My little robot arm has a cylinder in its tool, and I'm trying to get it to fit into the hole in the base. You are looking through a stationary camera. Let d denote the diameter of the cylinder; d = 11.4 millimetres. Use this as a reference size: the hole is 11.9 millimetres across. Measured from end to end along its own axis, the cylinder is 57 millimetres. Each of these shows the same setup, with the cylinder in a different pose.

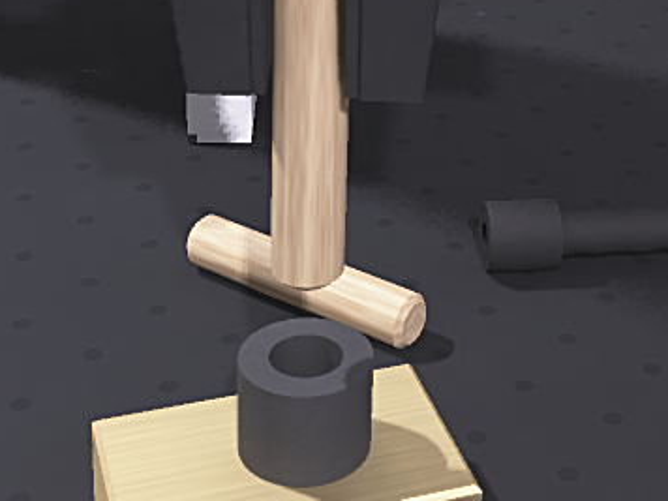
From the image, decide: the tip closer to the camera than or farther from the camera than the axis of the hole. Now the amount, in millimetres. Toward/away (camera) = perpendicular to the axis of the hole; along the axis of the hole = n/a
0.0 mm
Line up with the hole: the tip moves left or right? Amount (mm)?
0.0 mm
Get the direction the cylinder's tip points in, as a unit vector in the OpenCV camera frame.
[-0.06, 0.95, 0.32]

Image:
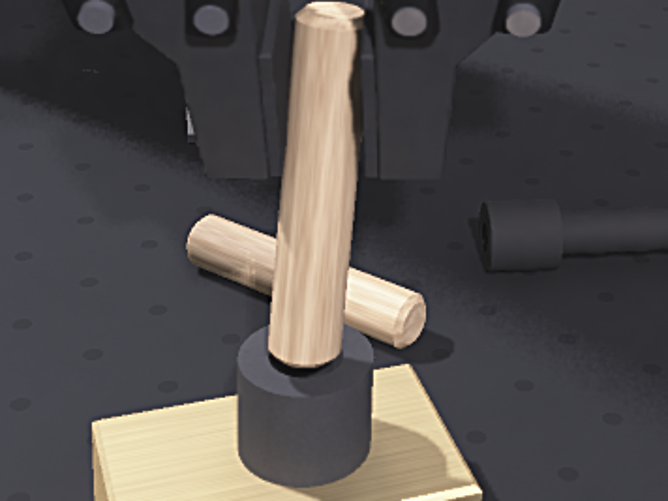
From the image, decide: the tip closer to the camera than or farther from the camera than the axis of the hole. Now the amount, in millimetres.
3.8 mm closer
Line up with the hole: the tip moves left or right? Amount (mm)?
0.3 mm right
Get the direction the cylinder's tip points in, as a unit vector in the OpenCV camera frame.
[-0.11, 0.97, 0.23]

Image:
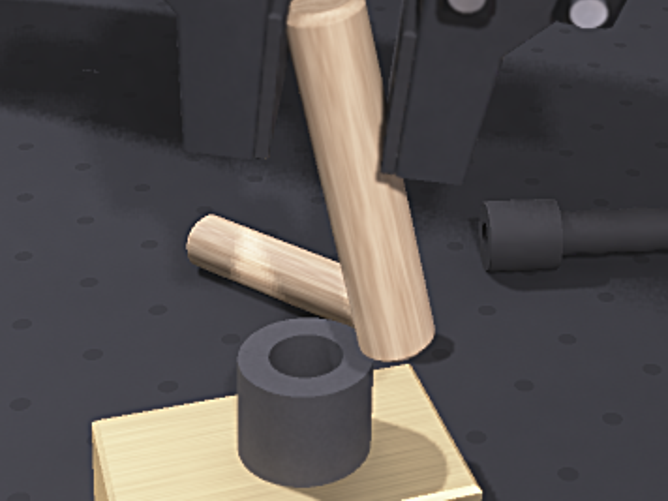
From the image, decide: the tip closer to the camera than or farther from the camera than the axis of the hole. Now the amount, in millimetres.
15.5 mm closer
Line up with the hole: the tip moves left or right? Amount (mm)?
14.2 mm left
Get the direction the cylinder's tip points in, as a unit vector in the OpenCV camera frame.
[0.16, 0.92, 0.36]

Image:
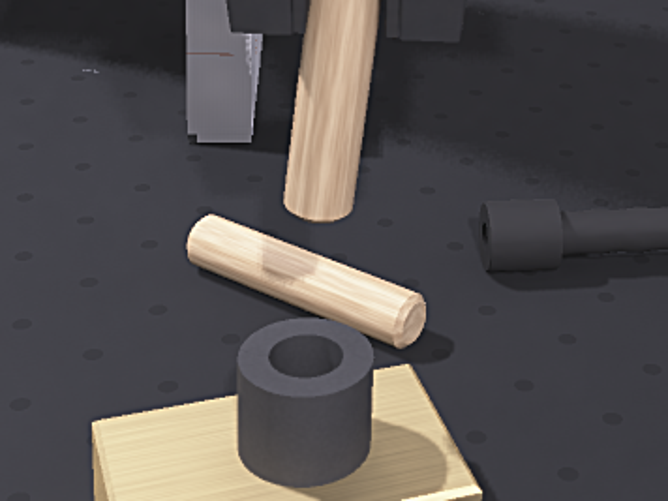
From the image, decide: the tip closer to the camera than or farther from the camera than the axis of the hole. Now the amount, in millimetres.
14.0 mm farther
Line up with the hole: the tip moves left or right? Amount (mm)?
1.4 mm left
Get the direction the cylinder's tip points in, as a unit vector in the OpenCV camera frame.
[-0.15, 0.93, 0.32]

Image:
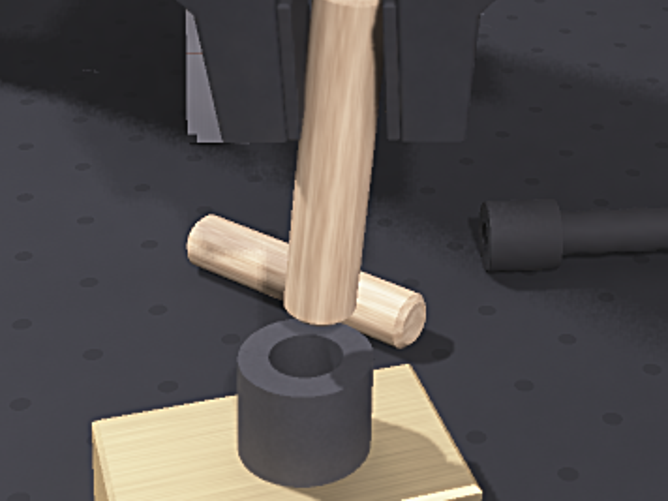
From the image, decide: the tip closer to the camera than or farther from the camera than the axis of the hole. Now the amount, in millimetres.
0.3 mm closer
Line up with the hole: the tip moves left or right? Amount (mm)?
1.9 mm left
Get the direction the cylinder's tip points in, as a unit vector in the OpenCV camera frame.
[-0.13, 0.93, 0.35]

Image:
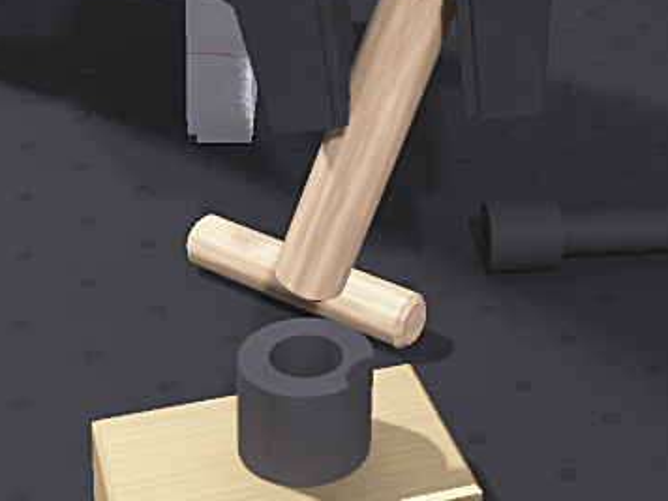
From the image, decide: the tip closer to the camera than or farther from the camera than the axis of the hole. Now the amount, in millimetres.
0.0 mm
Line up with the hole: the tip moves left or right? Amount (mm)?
0.1 mm right
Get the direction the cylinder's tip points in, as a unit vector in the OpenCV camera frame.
[-0.36, 0.88, 0.32]

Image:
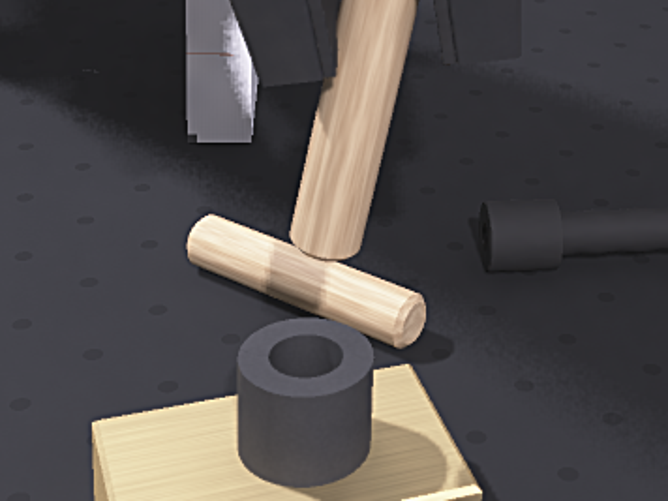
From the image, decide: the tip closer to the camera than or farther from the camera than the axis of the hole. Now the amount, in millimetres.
3.8 mm farther
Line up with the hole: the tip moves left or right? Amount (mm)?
2.5 mm left
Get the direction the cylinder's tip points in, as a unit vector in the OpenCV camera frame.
[-0.23, 0.92, 0.30]

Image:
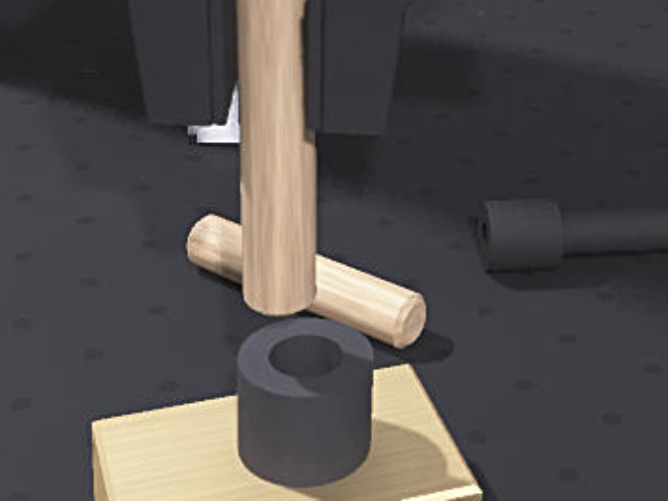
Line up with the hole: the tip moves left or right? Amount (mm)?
4.2 mm right
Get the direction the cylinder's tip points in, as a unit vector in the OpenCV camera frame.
[-0.04, 0.93, 0.36]
